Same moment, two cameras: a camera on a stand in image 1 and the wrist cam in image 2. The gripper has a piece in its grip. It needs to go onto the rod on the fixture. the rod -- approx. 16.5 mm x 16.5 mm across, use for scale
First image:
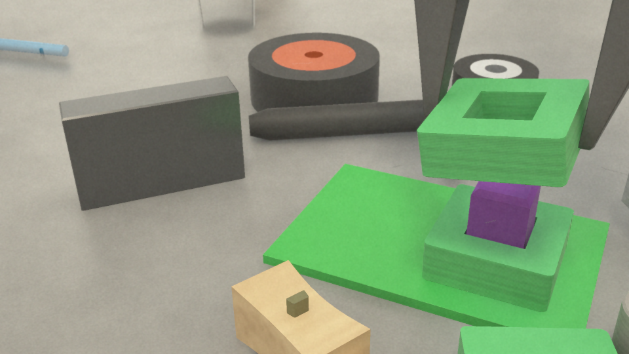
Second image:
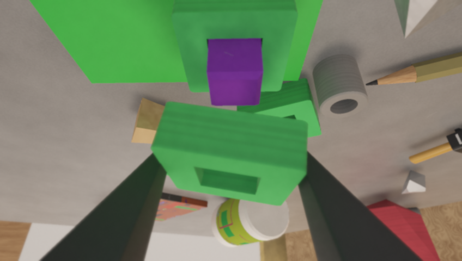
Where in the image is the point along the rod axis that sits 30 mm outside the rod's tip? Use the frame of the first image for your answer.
[521, 85]

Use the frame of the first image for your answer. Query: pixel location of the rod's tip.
[507, 182]

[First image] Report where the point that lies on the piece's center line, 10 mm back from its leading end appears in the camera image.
[505, 115]

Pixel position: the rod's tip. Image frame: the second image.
[235, 93]

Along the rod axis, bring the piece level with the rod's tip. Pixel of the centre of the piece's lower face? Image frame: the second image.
[234, 105]

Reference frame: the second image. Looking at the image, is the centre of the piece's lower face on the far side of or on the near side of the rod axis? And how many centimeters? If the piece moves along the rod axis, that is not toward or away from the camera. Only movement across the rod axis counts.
far side, 0.6 cm

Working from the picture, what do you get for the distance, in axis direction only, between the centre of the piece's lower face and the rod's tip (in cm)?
1.4 cm

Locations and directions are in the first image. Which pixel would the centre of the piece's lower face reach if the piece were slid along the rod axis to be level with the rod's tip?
[501, 192]

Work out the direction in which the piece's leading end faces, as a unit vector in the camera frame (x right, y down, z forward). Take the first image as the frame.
[0.18, 0.87, 0.45]

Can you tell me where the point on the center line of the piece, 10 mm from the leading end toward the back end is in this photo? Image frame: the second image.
[229, 172]

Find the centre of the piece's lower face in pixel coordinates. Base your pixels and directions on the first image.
[507, 149]

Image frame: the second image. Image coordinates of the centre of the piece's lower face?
[234, 141]

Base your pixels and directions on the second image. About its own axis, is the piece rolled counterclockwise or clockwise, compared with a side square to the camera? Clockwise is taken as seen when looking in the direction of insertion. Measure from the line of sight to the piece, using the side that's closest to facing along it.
counterclockwise

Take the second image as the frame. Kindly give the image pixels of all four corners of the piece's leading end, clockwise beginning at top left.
[164, 99], [309, 120], [283, 170], [186, 155]

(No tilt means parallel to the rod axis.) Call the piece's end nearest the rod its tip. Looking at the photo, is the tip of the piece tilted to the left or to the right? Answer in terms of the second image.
To the right.

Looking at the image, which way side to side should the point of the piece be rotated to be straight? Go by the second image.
Left

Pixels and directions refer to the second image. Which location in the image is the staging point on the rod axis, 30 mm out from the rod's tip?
[236, 186]

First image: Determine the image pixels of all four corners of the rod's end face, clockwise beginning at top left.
[490, 167], [535, 176], [526, 199], [478, 188]
